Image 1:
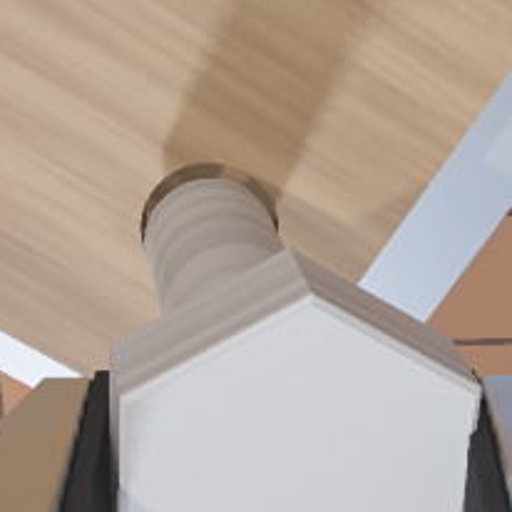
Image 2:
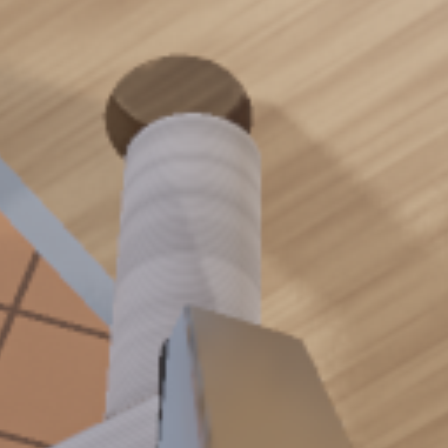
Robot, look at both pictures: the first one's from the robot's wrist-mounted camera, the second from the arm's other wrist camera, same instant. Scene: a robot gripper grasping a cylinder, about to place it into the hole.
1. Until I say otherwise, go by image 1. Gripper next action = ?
Tilt the cylinder's rear end 8° left, pivoting on its tip. Move the cylinder 1.2 mm away from the camera. Then guide it straight in.
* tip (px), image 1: (209, 241)
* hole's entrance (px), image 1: (209, 229)
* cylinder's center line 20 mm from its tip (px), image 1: (244, 337)
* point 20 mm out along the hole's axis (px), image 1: (207, 321)
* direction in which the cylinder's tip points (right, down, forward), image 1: [-0.19, -0.47, 0.86]
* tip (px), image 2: (193, 165)
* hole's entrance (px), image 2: (178, 118)
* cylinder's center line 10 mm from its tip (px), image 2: (189, 256)
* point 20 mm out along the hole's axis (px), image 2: (182, 270)
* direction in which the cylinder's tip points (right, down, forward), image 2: [0.00, -0.51, 0.86]
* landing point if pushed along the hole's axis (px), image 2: (192, 122)
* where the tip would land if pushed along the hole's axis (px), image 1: (210, 216)
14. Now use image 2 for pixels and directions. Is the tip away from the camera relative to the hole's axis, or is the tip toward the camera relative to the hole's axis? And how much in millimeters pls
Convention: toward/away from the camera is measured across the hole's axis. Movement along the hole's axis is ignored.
away, 0.5 mm
